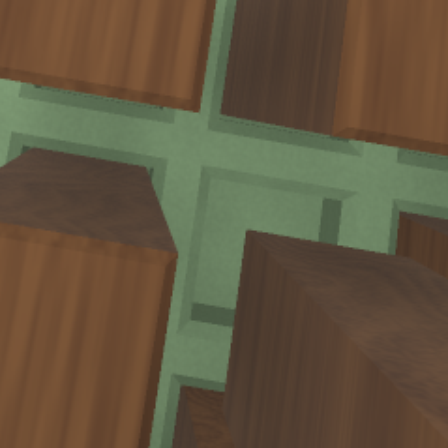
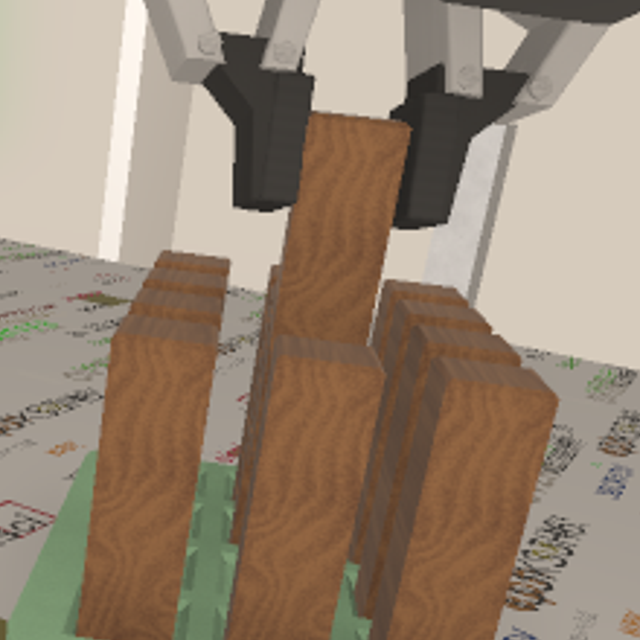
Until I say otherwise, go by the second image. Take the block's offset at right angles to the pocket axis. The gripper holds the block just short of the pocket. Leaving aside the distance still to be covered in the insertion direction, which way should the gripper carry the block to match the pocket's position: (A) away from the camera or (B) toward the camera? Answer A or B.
B
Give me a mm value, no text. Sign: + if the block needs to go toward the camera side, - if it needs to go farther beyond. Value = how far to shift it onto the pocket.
1.7
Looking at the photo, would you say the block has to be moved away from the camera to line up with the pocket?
No
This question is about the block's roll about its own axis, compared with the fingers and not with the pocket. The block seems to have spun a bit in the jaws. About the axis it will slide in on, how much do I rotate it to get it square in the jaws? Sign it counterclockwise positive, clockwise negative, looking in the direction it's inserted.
10°
